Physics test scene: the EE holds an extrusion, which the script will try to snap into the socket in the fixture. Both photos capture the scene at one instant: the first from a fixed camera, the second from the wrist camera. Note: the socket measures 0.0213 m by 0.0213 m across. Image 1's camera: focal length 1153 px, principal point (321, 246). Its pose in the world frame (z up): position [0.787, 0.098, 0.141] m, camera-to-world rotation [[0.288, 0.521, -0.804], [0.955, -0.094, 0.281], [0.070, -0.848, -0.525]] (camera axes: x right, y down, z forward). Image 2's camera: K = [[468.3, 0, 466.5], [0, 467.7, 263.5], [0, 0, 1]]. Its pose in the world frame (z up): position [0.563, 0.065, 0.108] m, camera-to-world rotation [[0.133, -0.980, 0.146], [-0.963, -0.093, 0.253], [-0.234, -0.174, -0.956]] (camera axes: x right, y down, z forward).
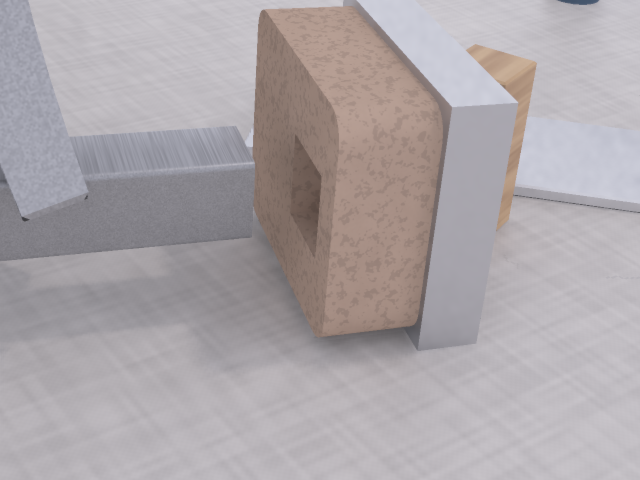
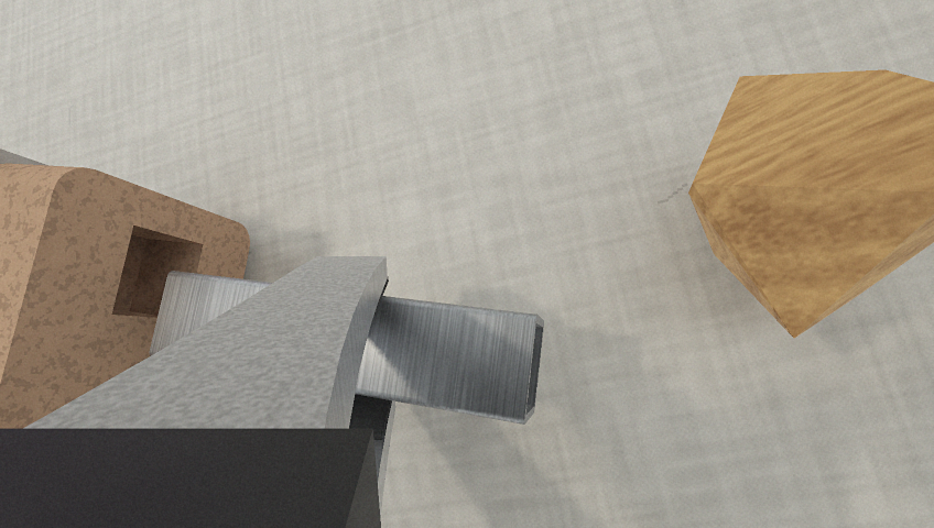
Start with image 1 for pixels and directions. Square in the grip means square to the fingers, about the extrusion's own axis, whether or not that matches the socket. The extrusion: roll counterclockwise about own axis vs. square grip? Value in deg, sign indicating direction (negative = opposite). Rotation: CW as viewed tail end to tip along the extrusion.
-30
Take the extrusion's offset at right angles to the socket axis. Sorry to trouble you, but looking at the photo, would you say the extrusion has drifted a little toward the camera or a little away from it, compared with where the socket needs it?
away
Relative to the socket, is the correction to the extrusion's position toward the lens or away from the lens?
Toward the lens
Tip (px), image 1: (243, 181)
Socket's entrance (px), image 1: (305, 195)
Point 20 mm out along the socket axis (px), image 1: (219, 203)
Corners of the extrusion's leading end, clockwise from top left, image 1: (234, 123), (255, 163), (251, 240), (232, 197)
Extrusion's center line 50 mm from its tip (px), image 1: (22, 198)
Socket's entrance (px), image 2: (161, 275)
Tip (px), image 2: (193, 316)
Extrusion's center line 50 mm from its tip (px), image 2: (379, 344)
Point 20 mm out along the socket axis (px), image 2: (227, 284)
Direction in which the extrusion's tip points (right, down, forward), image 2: [-0.96, -0.09, 0.25]
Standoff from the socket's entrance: 1.2 cm
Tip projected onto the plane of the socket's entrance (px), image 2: (153, 310)
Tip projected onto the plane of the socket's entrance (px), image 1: (294, 177)
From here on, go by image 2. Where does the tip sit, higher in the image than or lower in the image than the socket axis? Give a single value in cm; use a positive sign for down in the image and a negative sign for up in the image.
0.9
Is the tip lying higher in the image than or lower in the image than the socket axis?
Lower
